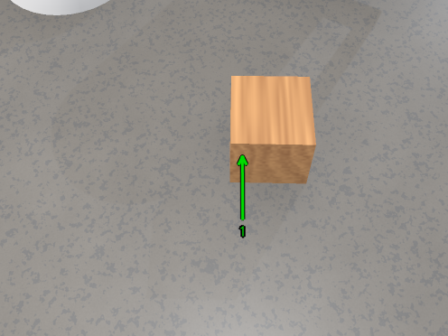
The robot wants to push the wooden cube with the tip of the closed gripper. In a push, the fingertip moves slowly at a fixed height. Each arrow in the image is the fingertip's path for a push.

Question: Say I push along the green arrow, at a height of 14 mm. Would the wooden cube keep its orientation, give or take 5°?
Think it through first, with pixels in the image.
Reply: The push goes from [242, 218] to [242, 156].
In the image, it goes mostly up.
The center of mass is at [269, 130]. Projected to the push's height, it's at [268, 135].
The push's line passes left of the center of mass.
Pushing up, left of the center of mass, turns it clockwise.
Answer: No.
